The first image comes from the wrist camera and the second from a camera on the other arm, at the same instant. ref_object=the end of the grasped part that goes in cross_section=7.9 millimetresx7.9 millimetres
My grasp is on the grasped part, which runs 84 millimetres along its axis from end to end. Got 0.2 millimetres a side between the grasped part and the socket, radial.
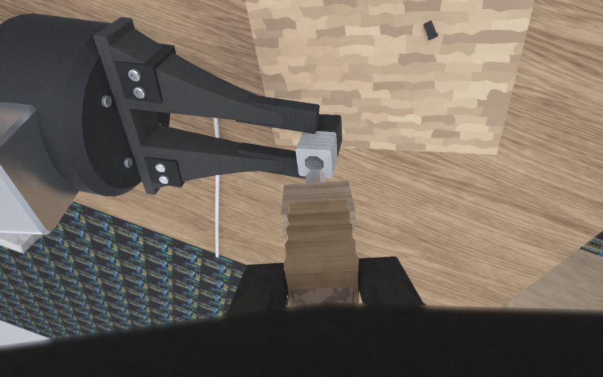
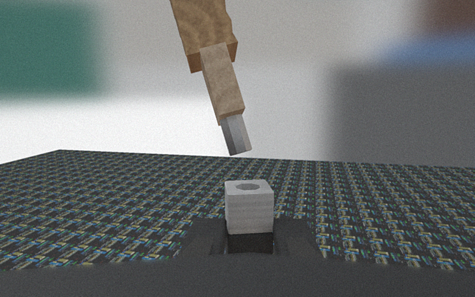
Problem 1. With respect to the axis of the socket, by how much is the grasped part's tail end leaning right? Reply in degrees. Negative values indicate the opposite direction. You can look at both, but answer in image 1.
+9

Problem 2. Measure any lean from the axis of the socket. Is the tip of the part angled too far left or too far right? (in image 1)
Too far left

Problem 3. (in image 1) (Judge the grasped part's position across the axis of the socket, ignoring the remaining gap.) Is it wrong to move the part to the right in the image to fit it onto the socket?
Yes

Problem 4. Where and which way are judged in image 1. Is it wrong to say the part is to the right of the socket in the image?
No

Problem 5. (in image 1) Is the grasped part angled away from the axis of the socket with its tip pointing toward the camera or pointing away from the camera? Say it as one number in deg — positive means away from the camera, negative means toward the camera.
+19

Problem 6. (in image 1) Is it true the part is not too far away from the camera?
Yes

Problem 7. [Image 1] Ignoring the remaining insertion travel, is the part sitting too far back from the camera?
No.

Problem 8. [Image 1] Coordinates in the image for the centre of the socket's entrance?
(314, 164)

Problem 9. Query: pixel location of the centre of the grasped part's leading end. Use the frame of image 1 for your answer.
(315, 178)

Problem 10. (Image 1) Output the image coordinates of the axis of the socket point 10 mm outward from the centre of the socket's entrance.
(308, 179)

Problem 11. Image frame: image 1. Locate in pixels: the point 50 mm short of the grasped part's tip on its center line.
(320, 253)

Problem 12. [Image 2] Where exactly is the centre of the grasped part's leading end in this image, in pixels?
(240, 152)

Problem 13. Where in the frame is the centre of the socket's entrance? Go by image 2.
(247, 185)

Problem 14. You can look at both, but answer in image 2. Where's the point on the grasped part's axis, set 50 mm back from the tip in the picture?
(200, 17)

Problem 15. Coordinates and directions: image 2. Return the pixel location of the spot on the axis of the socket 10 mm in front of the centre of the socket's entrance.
(247, 157)

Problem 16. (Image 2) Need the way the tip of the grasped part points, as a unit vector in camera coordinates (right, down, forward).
[0.29, 0.96, -0.05]

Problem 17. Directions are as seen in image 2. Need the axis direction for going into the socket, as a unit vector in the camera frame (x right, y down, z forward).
[0.01, 0.98, 0.18]

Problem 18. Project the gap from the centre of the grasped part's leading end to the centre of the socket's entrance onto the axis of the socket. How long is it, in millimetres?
10.9 mm

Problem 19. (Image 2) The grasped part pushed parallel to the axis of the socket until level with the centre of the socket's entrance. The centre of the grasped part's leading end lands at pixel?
(241, 183)

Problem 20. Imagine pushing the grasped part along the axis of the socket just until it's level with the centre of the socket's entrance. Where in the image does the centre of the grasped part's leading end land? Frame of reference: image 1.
(321, 161)
